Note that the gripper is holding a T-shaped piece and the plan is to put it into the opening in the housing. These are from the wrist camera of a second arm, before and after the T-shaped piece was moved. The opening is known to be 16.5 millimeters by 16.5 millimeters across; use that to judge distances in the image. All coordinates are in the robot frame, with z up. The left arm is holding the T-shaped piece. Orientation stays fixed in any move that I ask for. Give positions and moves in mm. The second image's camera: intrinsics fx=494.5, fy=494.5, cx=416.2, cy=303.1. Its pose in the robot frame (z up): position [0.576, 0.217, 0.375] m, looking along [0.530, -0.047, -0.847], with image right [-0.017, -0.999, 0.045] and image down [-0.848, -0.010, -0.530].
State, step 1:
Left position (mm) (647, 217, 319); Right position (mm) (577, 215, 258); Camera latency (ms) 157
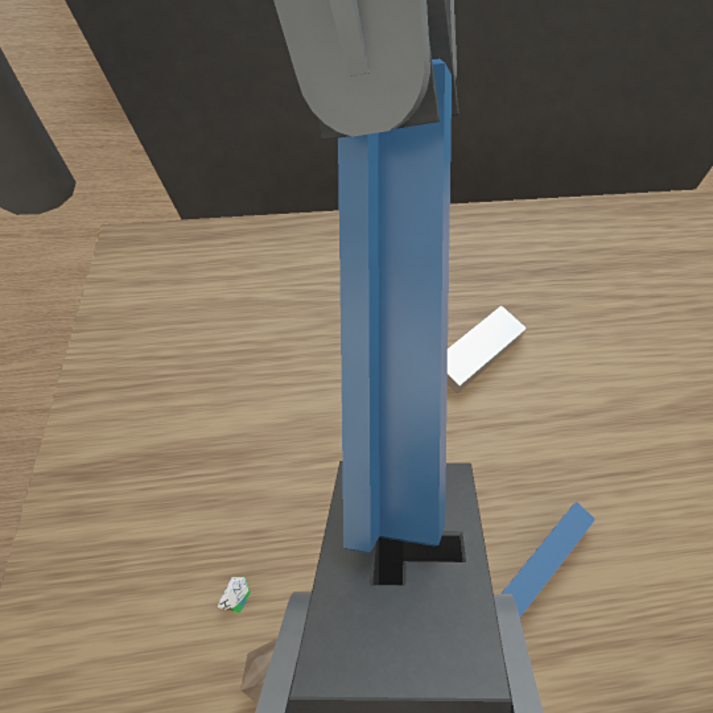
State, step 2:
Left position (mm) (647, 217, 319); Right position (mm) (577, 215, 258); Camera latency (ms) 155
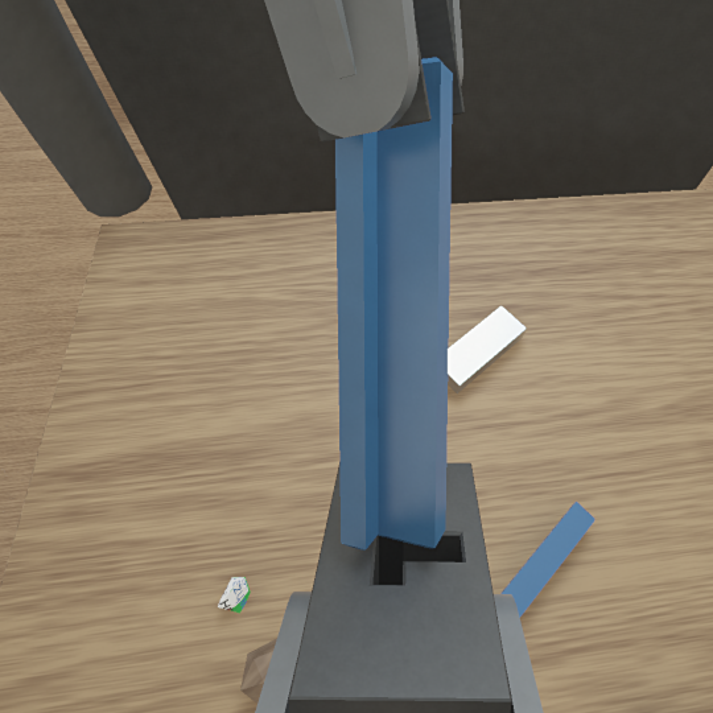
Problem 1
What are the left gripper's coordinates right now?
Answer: (647, 217, 319)

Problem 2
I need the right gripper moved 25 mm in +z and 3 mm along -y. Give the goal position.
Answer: (577, 212, 283)
